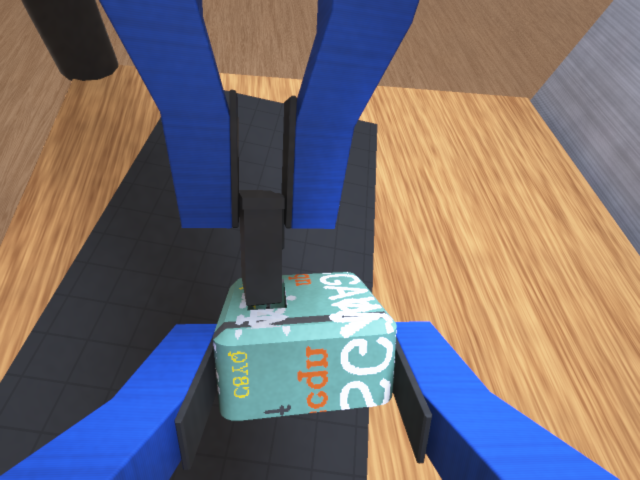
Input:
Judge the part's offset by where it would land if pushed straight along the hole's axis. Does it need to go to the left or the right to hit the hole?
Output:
right
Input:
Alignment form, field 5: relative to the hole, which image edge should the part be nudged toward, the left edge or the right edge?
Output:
Right edge
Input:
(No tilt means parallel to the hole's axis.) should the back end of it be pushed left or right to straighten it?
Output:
left
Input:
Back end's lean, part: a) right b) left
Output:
a
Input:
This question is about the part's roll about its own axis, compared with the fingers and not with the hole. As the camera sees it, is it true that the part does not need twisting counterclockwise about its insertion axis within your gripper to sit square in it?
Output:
Yes
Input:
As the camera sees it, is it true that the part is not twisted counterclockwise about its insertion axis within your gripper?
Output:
No
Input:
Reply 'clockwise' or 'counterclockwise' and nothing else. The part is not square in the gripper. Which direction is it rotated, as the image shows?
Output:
counterclockwise
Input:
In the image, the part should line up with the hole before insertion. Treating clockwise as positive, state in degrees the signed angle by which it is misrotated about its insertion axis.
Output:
-8°
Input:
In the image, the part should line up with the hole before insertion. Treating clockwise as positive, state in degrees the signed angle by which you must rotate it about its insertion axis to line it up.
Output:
+8°
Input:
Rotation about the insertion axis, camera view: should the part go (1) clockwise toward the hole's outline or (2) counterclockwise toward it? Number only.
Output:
1
